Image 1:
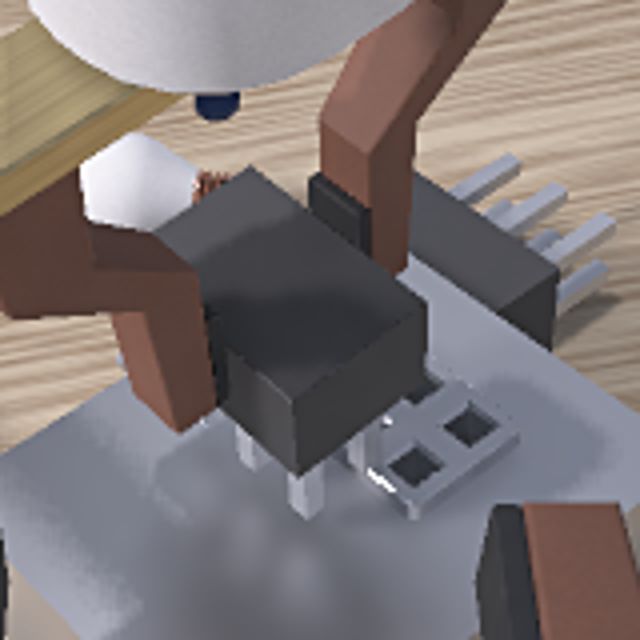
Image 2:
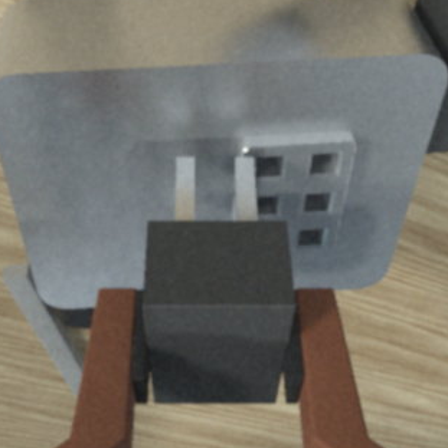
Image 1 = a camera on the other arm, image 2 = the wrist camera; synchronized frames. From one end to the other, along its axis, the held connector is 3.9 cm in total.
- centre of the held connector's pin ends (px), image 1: x=284, y=437
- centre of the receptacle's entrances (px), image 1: x=388, y=402
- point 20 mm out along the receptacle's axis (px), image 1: x=390, y=314
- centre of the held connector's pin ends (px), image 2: x=213, y=201
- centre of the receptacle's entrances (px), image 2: x=291, y=206
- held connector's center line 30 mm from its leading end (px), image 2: x=216, y=318
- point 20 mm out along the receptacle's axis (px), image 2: x=308, y=274
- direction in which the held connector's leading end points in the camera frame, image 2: [0.00, -0.77, 0.64]
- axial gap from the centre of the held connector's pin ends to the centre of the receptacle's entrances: 1.6 mm
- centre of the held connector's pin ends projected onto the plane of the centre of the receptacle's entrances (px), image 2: x=213, y=196
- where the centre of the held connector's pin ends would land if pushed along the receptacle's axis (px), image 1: x=285, y=443

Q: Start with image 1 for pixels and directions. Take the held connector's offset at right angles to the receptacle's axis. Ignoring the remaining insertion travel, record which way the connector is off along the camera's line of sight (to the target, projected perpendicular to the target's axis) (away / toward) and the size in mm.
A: Toward, 8.6 mm

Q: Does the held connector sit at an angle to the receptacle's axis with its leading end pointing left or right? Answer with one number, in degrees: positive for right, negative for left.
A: 1

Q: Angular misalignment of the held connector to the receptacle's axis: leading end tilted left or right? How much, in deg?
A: right, 1°

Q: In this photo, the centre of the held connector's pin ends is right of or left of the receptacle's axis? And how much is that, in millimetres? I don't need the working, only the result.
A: left, 16.5 mm

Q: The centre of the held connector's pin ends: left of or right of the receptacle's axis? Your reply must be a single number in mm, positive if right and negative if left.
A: -16.5

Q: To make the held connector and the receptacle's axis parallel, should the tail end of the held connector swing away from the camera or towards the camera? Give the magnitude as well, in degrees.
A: away, 6°

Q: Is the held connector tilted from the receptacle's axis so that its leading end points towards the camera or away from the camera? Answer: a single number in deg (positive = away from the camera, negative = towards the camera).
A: 6
